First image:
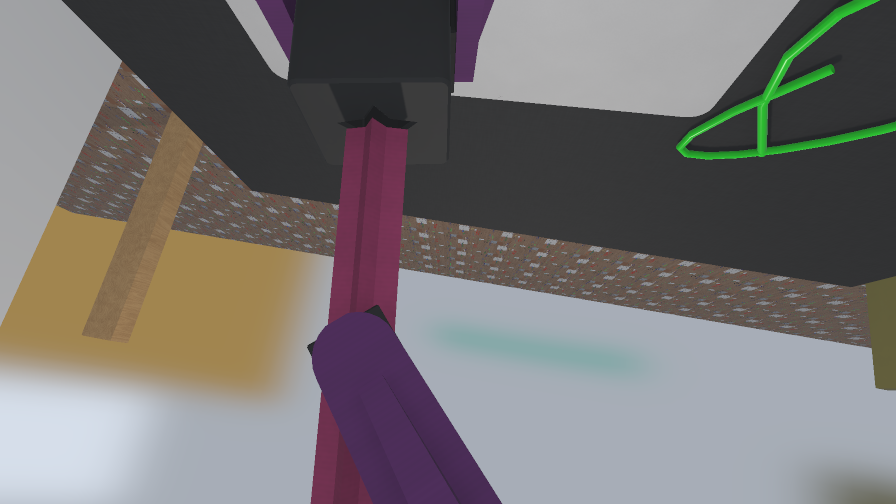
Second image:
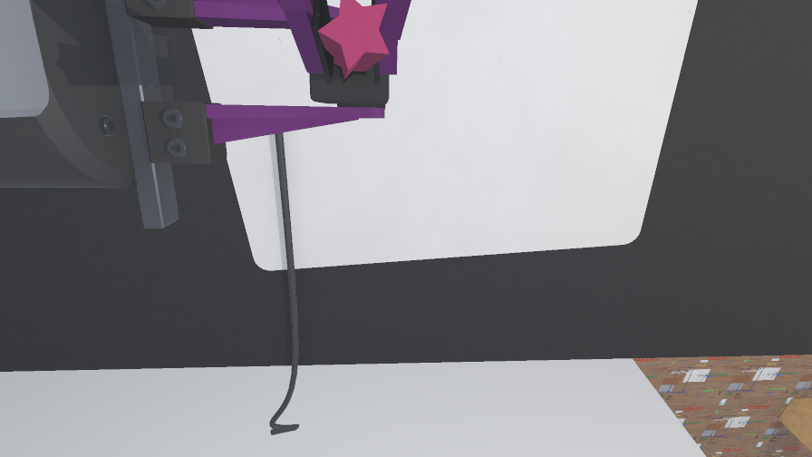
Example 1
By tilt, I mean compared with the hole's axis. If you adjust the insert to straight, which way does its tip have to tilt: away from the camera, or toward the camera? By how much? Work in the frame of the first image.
Away from the camera, 6 degrees

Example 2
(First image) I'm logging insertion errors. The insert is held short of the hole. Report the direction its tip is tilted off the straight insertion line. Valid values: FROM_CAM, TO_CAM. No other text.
TO_CAM

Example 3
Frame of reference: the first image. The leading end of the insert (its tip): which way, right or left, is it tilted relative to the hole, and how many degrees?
Right, 2°

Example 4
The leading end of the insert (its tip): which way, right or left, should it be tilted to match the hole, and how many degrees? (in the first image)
Left, 2°

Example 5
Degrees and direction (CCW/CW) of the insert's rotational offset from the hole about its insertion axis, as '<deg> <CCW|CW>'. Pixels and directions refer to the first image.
3 CCW

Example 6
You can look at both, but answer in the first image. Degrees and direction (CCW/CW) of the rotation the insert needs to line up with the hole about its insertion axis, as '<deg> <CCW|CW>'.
3 CW
